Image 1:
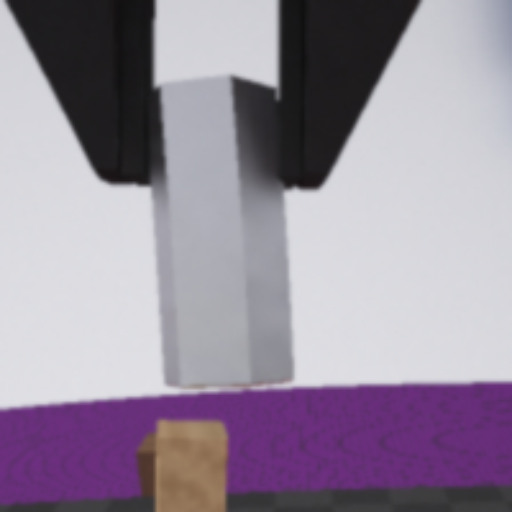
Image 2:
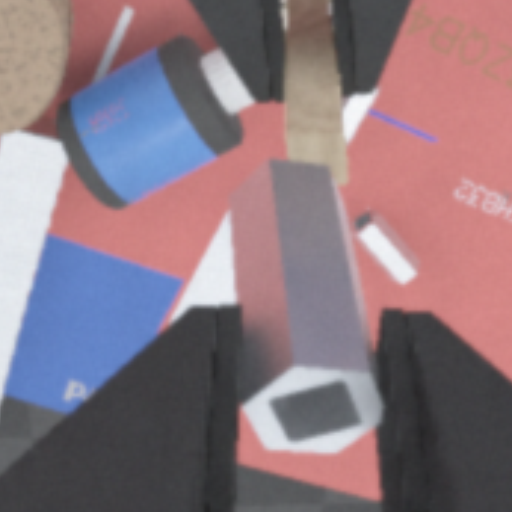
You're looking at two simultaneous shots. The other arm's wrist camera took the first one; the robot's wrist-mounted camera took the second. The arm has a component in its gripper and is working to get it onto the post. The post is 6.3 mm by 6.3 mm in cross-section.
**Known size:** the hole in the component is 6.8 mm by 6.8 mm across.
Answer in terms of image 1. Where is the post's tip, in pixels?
(191, 429)

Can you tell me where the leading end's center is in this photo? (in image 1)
(228, 384)

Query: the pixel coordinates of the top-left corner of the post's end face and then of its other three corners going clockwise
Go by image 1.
(157, 420), (222, 421), (228, 439), (158, 437)

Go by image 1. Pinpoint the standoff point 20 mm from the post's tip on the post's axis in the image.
(197, 214)

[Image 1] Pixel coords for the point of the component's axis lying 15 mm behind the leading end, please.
(219, 228)

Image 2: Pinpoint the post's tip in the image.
(317, 160)

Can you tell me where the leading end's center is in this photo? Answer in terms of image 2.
(287, 201)

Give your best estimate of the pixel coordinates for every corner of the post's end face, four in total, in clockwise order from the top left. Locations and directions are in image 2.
(285, 137), (345, 132), (348, 184), (290, 188)

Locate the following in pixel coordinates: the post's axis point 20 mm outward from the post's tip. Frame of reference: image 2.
(323, 266)

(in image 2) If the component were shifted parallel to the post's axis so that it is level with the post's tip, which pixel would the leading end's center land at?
(287, 183)

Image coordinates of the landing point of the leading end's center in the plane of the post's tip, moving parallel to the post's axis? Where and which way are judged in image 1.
(226, 423)

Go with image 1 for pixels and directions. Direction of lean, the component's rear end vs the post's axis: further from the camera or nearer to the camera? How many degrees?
Further, 8°

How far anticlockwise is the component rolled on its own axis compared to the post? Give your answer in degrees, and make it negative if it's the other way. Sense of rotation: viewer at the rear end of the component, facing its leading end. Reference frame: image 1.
13

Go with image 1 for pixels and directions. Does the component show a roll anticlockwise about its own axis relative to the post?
Yes

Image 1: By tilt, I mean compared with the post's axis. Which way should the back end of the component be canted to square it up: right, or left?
It should be canted right.

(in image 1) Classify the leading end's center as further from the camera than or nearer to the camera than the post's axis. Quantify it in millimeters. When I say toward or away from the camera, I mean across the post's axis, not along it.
Further, 3 mm

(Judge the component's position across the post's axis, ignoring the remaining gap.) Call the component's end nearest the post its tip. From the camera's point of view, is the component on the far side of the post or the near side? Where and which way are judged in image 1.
The far side

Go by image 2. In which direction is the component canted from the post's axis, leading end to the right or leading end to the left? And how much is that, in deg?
Left, 5°

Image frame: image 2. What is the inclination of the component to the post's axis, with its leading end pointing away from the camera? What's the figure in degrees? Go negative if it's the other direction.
-8

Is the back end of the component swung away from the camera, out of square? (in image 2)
Yes
